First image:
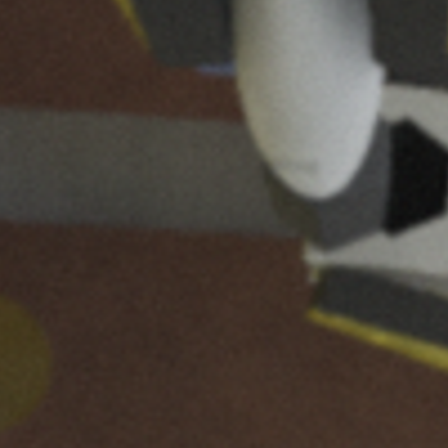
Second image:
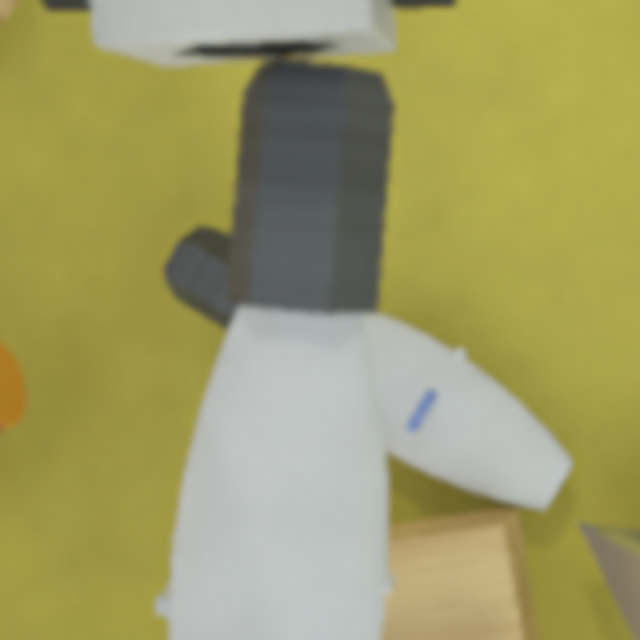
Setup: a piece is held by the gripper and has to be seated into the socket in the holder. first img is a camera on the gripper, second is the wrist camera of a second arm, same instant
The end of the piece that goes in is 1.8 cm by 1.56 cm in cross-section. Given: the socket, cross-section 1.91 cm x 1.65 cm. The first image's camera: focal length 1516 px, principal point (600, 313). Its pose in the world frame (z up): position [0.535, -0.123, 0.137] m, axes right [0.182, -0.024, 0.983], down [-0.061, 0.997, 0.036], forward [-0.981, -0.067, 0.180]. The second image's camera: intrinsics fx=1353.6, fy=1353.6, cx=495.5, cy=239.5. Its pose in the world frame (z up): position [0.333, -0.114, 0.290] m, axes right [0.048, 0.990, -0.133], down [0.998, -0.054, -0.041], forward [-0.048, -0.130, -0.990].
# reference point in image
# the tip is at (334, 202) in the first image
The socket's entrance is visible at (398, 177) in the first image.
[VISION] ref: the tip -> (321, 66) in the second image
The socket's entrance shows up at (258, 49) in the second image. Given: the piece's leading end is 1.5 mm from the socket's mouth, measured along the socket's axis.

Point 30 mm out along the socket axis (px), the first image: (389, 142)
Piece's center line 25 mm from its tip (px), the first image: (326, 151)
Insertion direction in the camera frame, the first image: [-0.09, 0.06, 0.99]
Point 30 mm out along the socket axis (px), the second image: (276, 322)
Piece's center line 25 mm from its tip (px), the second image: (303, 281)
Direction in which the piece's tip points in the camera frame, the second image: [0.09, -1.00, -0.03]
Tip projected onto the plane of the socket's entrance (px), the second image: (320, 53)
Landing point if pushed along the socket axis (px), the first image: (335, 204)
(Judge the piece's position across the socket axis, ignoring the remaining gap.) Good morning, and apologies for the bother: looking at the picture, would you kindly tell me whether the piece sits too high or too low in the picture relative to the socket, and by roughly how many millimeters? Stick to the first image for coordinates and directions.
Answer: Too low, by 4.3 mm
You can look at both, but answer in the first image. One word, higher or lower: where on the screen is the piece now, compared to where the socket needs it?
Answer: lower
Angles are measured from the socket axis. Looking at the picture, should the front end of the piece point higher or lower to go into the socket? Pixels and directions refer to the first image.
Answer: higher
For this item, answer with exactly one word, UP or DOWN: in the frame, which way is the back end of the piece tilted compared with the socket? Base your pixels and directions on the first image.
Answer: UP
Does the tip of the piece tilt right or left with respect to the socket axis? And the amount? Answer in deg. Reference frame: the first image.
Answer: 2 degrees left
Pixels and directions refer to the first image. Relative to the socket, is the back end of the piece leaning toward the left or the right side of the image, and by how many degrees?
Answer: Toward the right side, 2 degrees
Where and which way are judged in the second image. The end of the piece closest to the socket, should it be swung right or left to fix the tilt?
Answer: It should be swung left.
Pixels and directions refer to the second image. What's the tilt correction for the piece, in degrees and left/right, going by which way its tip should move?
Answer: 8° left
